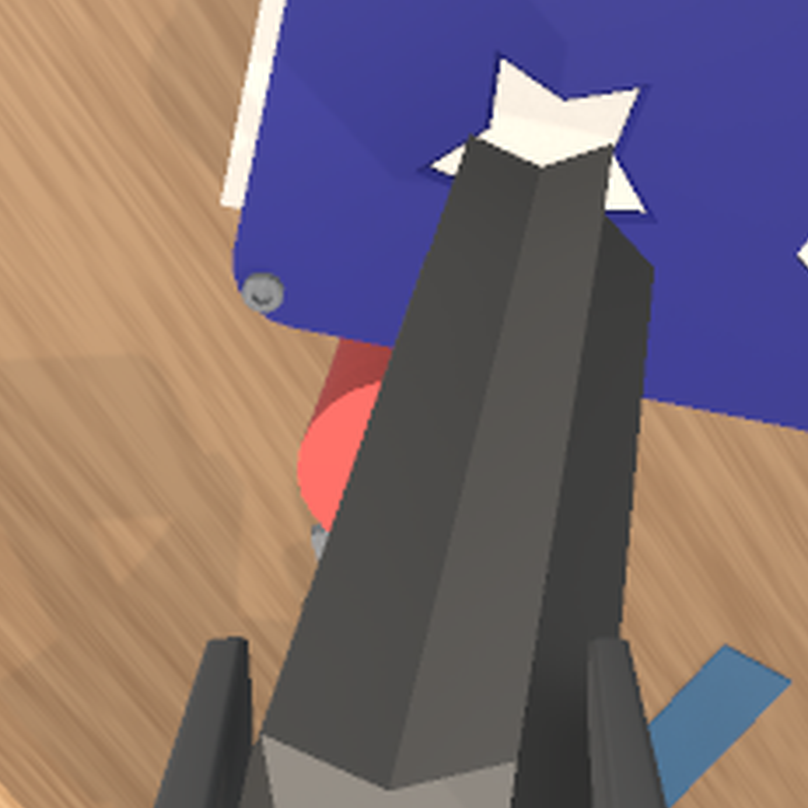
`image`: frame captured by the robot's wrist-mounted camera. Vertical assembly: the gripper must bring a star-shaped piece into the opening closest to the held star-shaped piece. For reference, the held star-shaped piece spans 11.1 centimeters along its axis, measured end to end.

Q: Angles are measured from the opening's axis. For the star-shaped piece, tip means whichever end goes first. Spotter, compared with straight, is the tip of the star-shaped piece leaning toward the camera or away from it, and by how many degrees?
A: Away from the camera, 2.6°

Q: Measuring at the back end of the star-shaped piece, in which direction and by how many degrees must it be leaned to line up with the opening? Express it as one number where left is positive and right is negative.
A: -7.8°

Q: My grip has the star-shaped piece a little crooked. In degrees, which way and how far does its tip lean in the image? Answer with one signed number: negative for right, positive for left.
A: -7.8°

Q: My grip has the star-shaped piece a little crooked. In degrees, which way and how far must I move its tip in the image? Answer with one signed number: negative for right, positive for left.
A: 7.8°

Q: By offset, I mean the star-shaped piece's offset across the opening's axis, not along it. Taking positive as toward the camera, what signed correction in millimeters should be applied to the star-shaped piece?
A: +4.2 mm

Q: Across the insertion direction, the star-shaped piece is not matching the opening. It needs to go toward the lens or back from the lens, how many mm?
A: Toward the lens, 4.2 mm.

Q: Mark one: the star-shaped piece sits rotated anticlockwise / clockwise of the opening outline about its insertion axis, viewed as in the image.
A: anticlockwise

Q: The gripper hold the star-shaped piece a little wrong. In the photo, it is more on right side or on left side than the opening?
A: Left side
